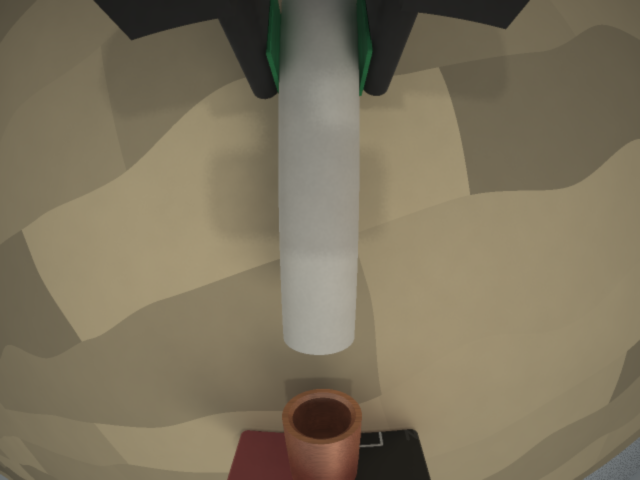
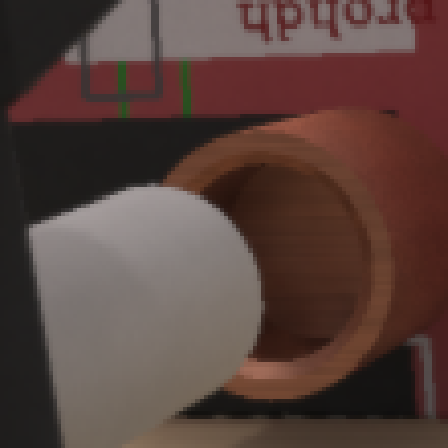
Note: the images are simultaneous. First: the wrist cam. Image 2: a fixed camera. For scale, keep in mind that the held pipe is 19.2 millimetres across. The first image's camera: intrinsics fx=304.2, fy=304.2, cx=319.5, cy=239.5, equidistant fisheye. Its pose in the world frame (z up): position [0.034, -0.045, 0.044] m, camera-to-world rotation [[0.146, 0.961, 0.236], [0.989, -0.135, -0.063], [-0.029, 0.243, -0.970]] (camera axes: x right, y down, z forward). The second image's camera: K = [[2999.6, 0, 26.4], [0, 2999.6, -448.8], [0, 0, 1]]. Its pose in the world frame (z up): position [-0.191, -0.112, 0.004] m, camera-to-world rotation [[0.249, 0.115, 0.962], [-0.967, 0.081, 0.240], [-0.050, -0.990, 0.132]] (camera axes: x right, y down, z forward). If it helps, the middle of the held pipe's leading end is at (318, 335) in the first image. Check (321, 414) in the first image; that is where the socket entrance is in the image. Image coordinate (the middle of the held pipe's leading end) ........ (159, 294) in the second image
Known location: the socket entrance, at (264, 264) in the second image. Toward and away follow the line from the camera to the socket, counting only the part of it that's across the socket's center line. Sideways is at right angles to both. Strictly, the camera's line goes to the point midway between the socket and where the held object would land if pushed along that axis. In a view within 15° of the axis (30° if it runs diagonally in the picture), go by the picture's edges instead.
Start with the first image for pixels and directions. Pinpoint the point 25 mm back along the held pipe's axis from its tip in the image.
(318, 245)

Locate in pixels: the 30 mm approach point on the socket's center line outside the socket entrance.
(319, 340)

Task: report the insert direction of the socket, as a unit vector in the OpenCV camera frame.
[0.03, 0.97, 0.24]

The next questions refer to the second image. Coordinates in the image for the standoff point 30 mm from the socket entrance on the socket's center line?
(168, 303)

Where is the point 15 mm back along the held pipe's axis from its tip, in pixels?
(99, 324)

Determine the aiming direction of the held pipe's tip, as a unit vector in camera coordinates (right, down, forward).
[0.38, 0.06, 0.92]

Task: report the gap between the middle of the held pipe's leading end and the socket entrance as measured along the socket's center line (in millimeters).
32 mm

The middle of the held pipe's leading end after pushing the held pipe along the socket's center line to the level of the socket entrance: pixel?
(264, 253)

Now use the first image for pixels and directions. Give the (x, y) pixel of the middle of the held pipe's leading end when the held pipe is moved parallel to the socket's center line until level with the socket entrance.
(321, 416)

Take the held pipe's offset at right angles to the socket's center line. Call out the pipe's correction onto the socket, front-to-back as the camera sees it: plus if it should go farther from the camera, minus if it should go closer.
+1 mm

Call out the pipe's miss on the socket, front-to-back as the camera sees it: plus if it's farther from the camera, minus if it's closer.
-1 mm

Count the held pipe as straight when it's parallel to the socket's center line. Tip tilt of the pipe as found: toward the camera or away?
As found, the tip is tilted 2° toward the camera.

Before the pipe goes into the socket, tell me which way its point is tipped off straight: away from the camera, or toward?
Toward

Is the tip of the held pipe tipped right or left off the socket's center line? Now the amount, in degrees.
left, 2°
